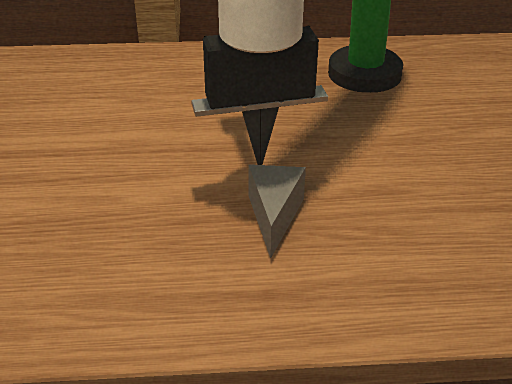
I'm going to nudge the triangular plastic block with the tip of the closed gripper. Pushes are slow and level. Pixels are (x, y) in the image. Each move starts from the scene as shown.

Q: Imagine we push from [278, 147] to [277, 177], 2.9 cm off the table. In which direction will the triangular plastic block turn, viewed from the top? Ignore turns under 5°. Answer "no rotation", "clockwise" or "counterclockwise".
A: no rotation

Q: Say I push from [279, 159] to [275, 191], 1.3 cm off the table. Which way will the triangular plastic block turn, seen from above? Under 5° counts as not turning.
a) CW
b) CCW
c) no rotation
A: c

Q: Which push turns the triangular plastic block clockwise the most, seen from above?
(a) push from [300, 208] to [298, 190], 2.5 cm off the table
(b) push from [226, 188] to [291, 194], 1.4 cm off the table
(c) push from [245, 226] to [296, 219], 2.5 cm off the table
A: (b)

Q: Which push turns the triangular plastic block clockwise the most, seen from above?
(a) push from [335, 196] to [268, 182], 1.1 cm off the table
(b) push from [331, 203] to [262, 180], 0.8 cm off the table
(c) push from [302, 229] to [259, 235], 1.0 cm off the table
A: (c)

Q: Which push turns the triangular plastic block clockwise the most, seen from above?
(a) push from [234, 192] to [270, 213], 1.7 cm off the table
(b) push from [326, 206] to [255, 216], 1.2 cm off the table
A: (b)
